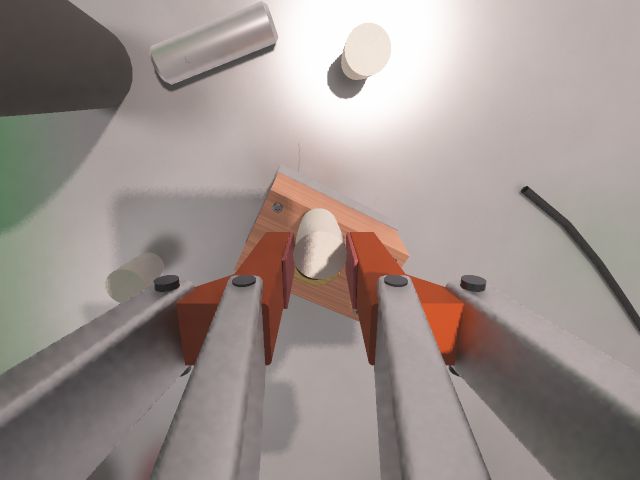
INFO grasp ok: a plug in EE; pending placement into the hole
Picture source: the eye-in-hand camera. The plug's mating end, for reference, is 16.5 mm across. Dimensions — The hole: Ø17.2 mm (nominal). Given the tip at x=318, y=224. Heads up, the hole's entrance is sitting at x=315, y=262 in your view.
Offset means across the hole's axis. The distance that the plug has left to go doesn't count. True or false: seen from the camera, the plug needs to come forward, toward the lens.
False
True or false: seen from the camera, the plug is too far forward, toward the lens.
True
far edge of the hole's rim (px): x=314, y=279
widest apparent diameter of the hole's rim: 41 px
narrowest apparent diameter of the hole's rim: 35 px
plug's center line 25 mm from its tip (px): x=320, y=255
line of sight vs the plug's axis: 24 degrees
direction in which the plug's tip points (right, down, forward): [-0.02, -0.44, 0.90]
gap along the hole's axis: 2 mm
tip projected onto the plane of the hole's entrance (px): x=318, y=222
